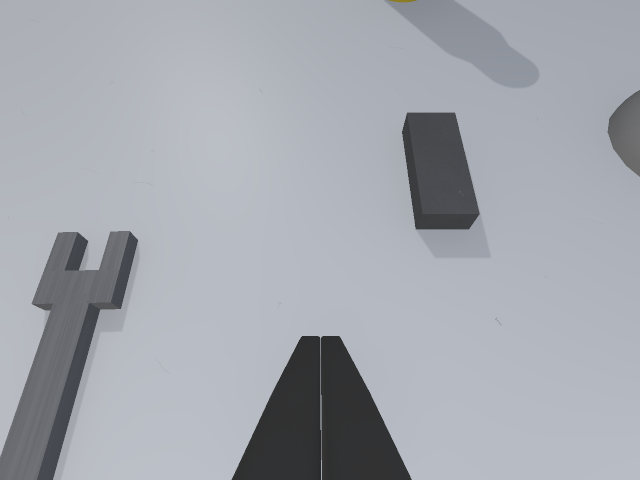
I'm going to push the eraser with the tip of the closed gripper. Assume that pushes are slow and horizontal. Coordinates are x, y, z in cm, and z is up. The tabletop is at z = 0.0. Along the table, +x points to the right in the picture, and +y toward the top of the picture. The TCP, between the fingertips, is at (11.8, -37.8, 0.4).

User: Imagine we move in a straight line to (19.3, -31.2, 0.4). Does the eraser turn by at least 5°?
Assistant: Yes
